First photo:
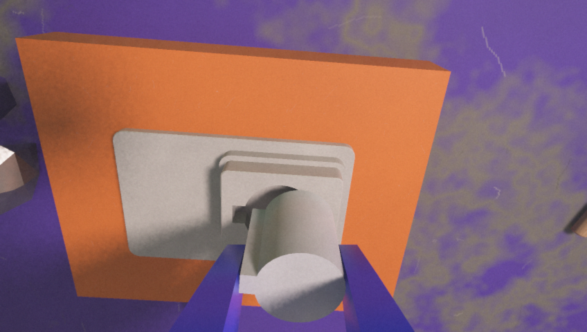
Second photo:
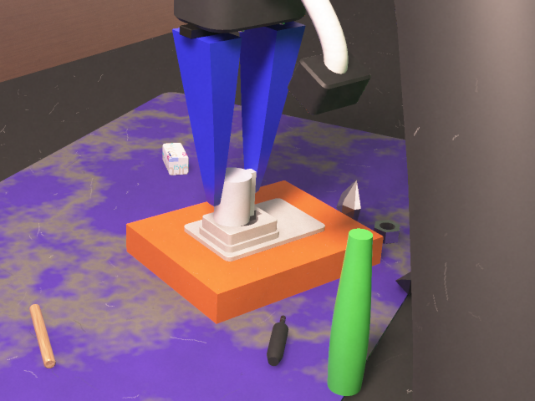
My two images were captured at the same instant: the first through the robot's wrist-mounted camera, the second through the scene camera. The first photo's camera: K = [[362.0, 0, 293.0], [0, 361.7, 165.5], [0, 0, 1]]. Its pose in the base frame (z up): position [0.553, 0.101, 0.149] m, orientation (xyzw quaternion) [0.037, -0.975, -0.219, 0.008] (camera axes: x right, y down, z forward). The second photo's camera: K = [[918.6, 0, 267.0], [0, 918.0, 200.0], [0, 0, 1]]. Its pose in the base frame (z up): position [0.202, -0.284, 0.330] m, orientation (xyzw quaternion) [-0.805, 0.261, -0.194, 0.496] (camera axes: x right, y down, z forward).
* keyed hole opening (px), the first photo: (279, 217)
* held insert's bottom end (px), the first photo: (298, 220)
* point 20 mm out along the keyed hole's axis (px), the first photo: (277, 253)
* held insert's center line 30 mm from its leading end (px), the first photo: (299, 280)
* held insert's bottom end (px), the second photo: (231, 218)
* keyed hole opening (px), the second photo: (239, 217)
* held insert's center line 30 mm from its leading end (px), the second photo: (233, 179)
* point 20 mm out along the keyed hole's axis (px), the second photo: (241, 191)
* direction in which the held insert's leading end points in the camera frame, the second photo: [-0.05, 0.90, 0.43]
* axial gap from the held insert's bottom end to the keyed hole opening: 0.9 mm
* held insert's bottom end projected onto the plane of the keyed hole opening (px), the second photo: (231, 219)
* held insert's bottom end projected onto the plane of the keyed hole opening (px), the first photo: (298, 219)

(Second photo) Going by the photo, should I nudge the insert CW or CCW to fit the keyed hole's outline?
Nudge it 3° CCW.

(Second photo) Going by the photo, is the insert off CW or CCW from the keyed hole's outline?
It's off 3° CW.

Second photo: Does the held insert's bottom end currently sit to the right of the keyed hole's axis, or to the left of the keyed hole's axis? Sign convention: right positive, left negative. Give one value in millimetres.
-5.7

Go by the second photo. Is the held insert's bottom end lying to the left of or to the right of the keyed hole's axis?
left

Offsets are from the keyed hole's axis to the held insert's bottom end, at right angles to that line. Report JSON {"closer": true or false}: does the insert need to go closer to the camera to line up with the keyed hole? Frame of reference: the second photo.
{"closer": false}

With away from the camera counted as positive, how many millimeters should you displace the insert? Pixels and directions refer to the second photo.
3.7 mm

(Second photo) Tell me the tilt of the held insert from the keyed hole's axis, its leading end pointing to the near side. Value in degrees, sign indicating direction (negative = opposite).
0

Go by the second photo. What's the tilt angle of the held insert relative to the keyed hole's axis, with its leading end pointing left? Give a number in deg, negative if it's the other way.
0
